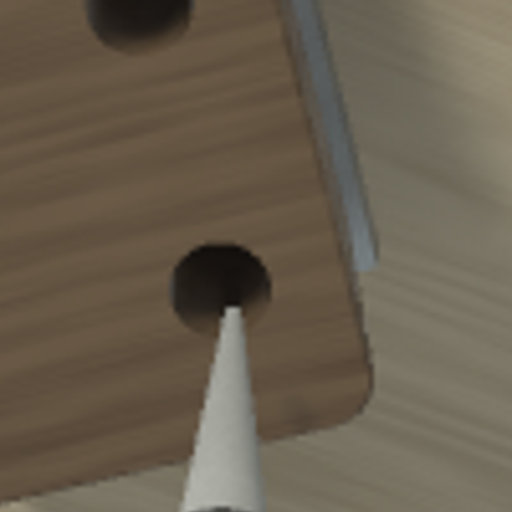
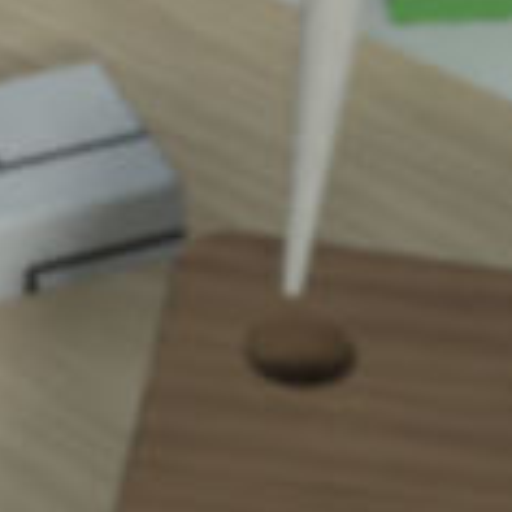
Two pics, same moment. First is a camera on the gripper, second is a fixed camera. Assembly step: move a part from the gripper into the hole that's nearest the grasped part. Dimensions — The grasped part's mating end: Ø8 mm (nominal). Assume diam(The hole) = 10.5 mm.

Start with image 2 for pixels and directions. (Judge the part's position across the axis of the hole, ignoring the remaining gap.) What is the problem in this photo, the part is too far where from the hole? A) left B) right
A
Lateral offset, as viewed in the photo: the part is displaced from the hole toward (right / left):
Left
